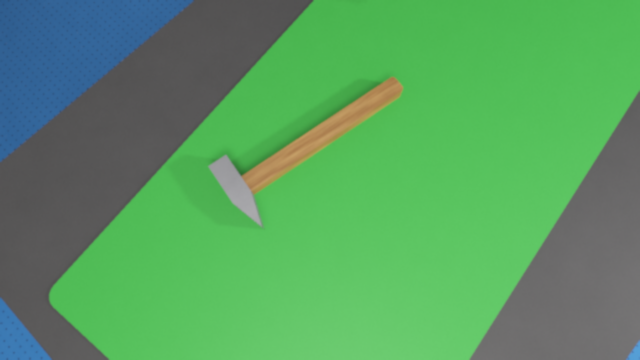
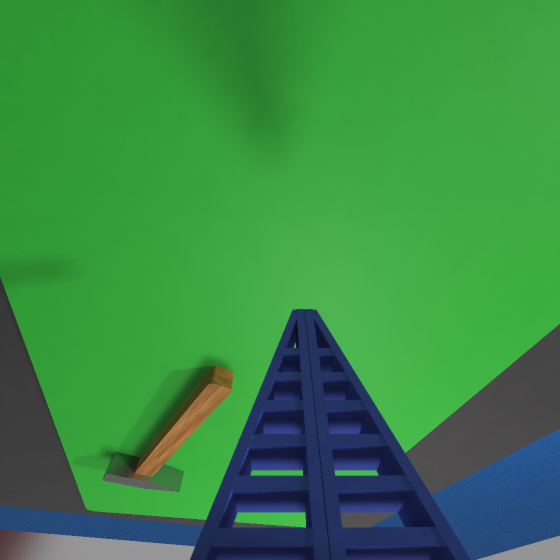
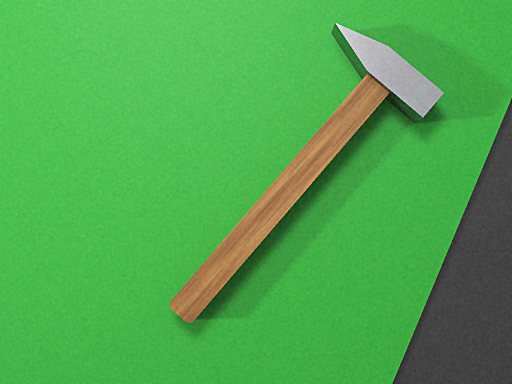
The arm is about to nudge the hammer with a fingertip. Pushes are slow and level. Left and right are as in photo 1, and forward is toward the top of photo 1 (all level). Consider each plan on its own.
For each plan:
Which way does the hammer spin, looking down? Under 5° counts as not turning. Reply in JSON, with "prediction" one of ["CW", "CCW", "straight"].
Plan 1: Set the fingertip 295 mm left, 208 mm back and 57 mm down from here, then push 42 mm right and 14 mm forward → {"prediction": "straight"}
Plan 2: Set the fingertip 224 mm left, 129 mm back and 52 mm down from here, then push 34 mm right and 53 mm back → {"prediction": "CW"}
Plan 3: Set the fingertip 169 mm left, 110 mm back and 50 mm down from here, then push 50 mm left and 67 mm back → {"prediction": "CW"}
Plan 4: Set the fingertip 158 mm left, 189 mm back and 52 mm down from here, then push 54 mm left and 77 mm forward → {"prediction": "CCW"}
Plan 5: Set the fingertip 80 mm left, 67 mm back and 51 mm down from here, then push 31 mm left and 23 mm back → {"prediction": "straight"}
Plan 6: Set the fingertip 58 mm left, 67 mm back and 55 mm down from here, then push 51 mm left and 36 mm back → {"prediction": "straight"}
